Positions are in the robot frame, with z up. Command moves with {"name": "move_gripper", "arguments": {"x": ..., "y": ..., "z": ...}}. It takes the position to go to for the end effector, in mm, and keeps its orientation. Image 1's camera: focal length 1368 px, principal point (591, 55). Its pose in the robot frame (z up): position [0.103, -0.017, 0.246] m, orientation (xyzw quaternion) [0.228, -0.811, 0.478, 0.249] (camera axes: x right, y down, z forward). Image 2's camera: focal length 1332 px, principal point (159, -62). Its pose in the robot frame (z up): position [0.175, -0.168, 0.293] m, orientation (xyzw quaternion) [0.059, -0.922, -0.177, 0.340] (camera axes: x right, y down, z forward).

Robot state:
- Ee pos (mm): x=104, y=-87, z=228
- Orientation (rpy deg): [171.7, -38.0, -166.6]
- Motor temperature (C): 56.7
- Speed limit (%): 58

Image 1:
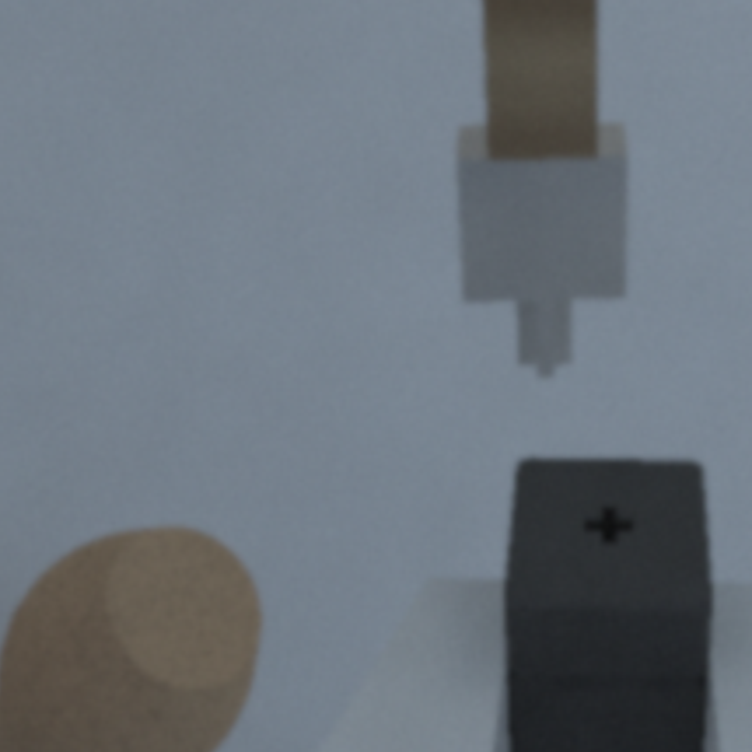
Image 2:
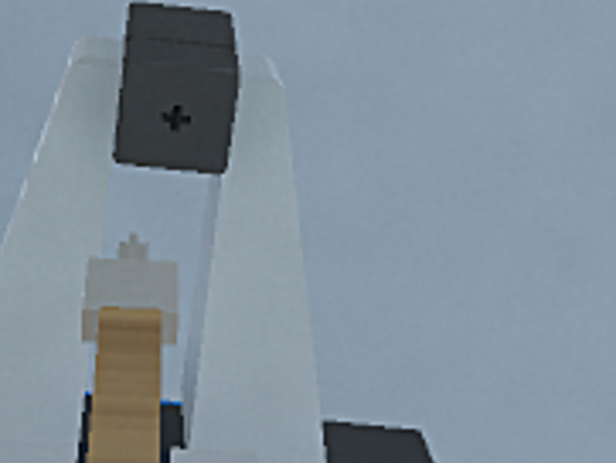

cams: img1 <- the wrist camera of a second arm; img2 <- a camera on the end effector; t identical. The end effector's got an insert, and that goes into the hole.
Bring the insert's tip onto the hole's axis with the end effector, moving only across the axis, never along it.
{"name": "move_gripper", "arguments": {"x": 101, "y": -95, "z": 230}}
